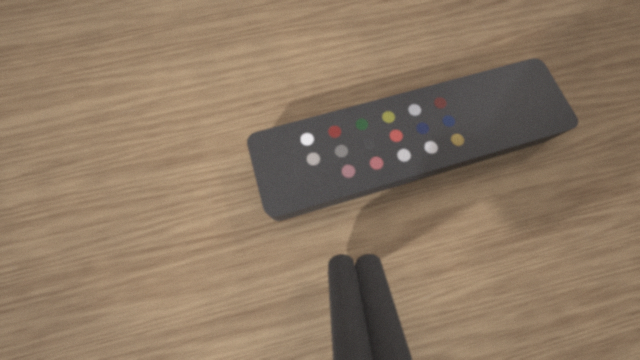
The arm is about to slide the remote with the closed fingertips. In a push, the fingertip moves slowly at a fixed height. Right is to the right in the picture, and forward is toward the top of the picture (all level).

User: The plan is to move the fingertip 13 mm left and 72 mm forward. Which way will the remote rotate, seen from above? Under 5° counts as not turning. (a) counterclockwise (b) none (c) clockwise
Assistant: c

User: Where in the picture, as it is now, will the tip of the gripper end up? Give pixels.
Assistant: [327, 135]
